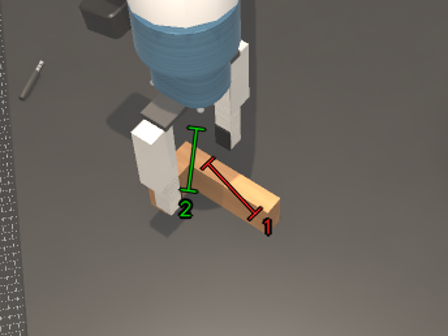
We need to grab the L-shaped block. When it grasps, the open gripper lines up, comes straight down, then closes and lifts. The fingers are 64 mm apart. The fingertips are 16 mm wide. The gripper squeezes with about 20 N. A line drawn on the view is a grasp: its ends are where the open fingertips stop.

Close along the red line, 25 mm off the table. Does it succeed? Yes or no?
No
